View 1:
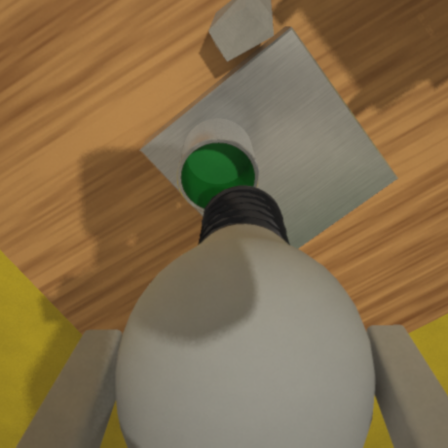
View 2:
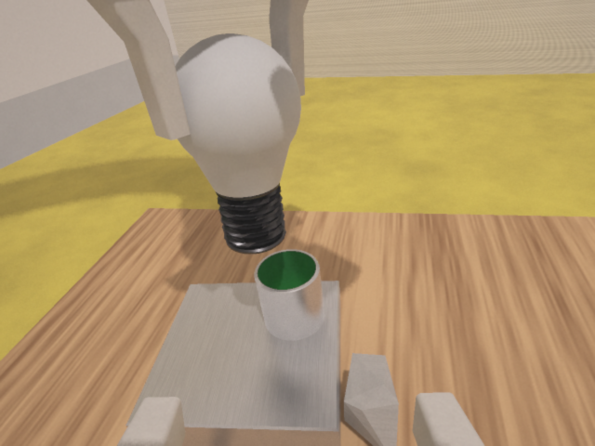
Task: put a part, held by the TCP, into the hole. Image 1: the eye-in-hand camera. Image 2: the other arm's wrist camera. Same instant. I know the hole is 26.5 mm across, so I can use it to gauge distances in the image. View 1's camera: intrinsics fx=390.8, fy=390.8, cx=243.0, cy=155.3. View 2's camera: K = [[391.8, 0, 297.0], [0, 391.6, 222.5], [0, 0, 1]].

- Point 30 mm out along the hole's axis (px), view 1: (218, 217)
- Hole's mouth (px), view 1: (218, 178)
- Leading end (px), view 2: (255, 237)
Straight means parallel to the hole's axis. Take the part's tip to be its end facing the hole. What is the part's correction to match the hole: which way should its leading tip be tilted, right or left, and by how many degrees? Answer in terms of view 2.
Right, 3 degrees
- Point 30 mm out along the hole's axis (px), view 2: (277, 212)
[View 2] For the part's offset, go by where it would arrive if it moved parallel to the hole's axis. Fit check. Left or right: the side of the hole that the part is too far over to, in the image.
Left
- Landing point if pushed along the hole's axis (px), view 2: (263, 272)
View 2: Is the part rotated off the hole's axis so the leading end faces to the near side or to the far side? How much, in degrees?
Near side, 2°
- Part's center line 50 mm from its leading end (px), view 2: (237, 120)
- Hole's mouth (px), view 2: (286, 269)
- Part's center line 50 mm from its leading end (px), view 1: (244, 342)
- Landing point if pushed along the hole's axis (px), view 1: (239, 195)
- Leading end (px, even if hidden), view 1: (242, 220)
